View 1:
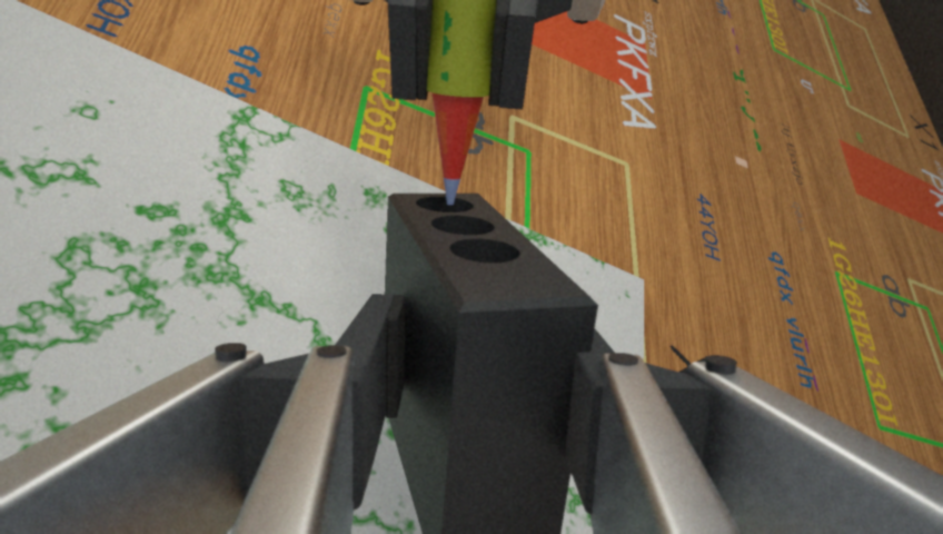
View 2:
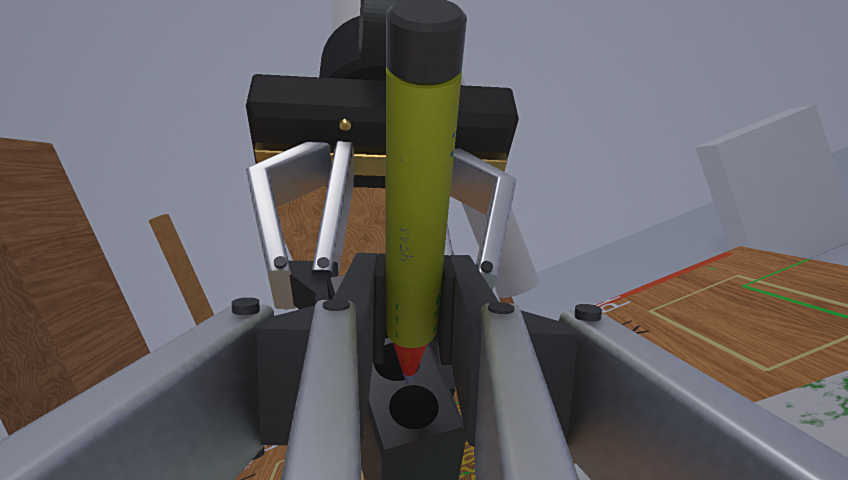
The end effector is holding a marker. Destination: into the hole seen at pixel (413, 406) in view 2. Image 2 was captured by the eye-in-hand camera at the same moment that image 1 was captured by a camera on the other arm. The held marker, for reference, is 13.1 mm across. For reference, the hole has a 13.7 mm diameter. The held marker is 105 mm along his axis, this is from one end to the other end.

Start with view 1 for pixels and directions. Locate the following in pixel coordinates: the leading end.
(450, 204)

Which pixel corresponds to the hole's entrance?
(444, 204)

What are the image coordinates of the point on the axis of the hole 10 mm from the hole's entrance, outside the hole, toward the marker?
(447, 162)

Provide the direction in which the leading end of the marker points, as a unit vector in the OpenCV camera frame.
[-0.08, 0.93, 0.36]

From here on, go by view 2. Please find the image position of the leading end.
(408, 382)

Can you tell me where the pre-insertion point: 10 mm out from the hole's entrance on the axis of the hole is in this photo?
(415, 385)

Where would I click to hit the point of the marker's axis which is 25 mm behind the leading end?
(411, 325)

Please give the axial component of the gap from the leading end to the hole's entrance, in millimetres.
1.9 mm

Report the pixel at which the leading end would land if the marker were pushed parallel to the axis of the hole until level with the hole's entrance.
(408, 386)

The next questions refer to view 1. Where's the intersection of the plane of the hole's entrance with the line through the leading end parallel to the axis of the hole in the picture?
(449, 212)

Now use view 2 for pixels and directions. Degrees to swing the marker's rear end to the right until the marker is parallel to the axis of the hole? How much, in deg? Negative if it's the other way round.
+0.1

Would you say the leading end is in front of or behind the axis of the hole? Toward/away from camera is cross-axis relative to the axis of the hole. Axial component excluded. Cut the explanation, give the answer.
behind

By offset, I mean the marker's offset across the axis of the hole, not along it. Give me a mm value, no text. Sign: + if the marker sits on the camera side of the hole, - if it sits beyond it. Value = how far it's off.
-6.3

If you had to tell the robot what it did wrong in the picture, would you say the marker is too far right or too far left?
I'd say it's too far left.

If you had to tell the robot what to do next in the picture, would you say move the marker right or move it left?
I'd say move it right.
